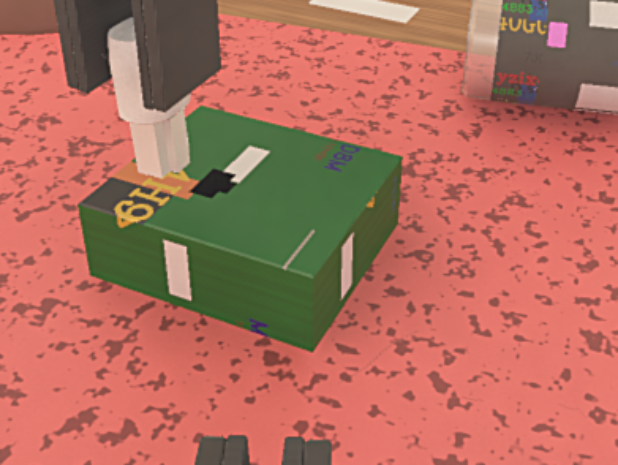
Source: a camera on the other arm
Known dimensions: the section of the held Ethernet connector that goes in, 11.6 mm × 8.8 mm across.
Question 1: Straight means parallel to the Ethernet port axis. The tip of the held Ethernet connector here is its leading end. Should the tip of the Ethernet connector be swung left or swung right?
It should be swung left.
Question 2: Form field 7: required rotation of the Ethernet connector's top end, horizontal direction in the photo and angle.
Right, 3°
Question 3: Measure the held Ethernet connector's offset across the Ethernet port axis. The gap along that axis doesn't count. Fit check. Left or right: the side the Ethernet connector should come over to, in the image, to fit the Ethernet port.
Right
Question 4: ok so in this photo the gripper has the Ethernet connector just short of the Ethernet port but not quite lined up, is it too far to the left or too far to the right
too far to the left
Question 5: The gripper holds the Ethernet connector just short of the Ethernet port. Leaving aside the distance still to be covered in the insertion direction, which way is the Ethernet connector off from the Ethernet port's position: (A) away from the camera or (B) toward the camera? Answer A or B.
B
